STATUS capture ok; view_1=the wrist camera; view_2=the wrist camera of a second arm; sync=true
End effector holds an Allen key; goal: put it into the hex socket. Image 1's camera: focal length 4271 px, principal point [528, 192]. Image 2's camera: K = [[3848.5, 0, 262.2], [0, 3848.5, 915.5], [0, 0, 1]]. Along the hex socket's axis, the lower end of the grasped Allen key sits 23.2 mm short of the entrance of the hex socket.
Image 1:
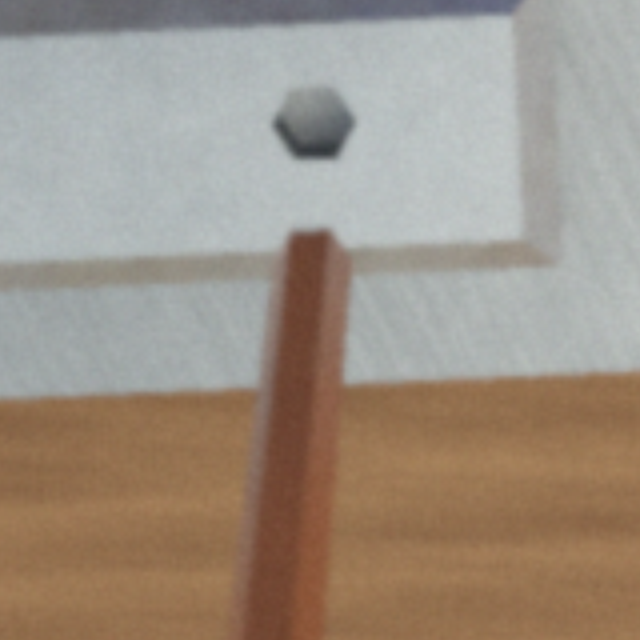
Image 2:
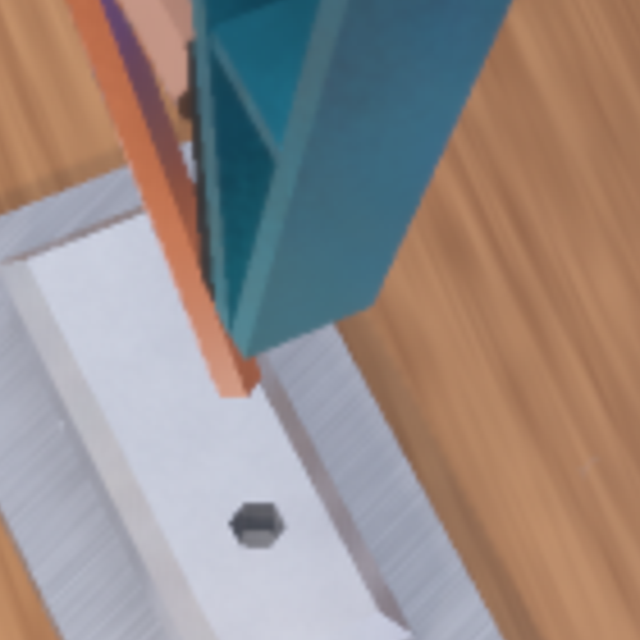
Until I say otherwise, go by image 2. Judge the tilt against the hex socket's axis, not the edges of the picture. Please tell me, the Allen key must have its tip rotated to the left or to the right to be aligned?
To the left.

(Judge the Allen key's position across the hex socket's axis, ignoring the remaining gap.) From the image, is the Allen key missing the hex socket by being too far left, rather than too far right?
Yes

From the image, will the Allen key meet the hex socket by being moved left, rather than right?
No

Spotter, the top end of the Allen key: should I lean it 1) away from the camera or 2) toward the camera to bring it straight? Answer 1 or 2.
1

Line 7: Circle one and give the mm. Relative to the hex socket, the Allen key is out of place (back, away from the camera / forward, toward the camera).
Forward, toward the camera, 2 mm

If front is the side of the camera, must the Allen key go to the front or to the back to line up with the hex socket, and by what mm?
To the back, 2 mm.
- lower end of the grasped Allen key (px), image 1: [312, 259]
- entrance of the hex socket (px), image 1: [314, 123]
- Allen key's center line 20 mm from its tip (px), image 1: [293, 451]
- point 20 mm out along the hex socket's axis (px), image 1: [290, 211]
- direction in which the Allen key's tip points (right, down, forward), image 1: [-0.01, -0.36, 0.93]
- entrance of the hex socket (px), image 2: [257, 525]
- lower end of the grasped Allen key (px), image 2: [236, 378]
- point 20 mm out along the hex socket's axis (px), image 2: [251, 382]
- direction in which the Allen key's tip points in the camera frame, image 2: [0.16, 0.31, 0.94]
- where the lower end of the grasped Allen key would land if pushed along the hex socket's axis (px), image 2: [244, 545]
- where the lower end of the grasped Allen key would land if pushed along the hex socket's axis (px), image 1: [338, 152]
